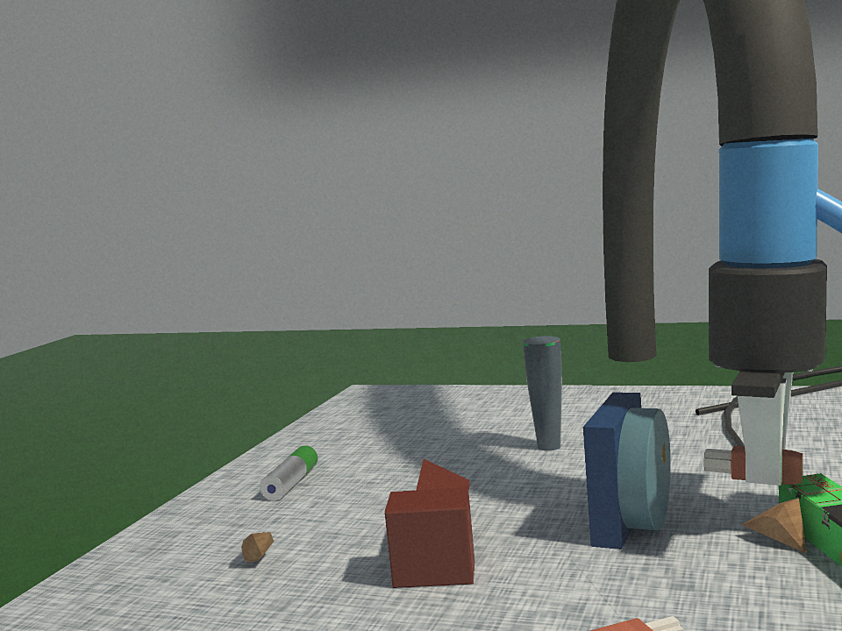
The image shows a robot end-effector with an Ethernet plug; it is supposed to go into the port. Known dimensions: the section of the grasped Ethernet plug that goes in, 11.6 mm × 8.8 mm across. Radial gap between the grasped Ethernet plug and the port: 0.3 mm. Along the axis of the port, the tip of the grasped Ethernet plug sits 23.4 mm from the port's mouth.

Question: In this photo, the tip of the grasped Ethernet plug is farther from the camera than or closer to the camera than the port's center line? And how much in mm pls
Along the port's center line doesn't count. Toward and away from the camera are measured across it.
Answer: Can't tell exactly from this view: somewhere between 2 mm closer and 12 mm farther. A closer look or another angle would help.
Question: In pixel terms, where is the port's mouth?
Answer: (664, 453)
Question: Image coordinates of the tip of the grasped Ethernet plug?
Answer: (705, 459)
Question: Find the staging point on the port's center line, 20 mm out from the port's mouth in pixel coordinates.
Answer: (699, 455)
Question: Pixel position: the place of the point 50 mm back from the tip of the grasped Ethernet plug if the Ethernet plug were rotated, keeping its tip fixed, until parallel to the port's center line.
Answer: (798, 464)
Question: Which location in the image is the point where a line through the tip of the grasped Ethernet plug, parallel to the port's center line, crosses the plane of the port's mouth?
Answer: (664, 457)
